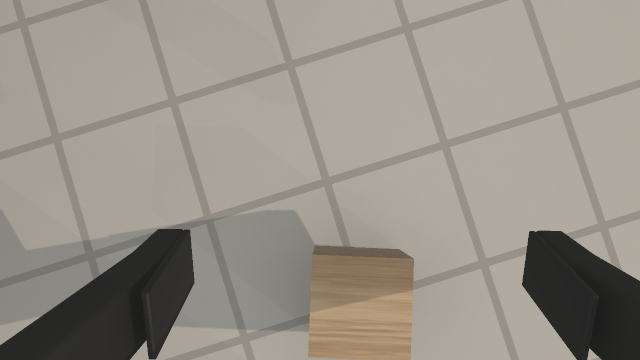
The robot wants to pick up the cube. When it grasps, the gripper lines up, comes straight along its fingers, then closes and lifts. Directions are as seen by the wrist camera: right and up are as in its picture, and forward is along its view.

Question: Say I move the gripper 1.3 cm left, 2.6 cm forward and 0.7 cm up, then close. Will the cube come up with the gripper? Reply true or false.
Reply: false

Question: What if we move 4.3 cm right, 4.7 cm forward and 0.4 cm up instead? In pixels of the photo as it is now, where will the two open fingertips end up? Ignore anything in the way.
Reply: (326, 230) and (583, 231)

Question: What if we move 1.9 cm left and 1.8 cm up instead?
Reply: (133, 200) and (464, 201)
